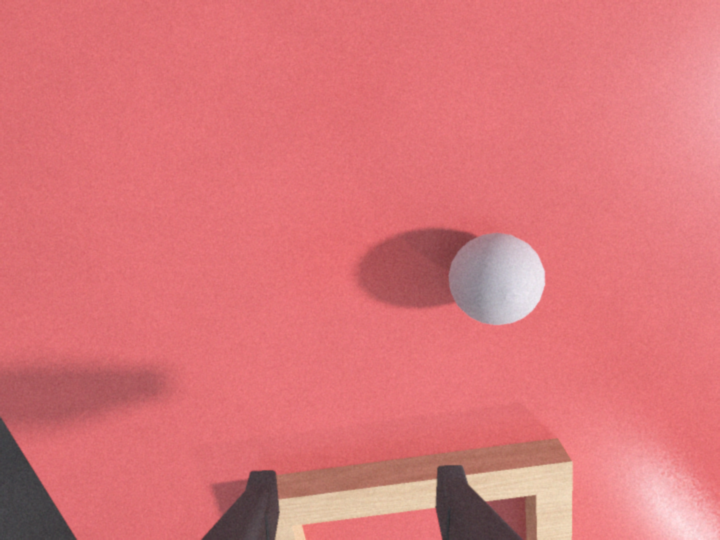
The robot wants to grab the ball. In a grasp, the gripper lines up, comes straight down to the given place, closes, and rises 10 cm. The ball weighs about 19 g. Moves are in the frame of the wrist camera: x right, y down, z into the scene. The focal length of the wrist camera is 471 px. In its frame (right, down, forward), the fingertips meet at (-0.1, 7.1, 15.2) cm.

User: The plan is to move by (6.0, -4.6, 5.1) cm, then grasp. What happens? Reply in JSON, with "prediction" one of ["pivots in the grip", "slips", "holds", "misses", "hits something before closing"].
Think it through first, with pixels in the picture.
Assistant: Open fingertips: (438, 330) and (556, 327)
Their height above the table: 2.4 cm
Way in: clear.
The fingers overlap it by 0.9 cm from their tips.
They meet a corner or a slope.
That's too steep for friction to hold.
Answer: {"prediction": "slips"}

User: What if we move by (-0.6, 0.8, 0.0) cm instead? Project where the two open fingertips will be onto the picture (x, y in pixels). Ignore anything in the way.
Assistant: (259, 515) and (417, 511)
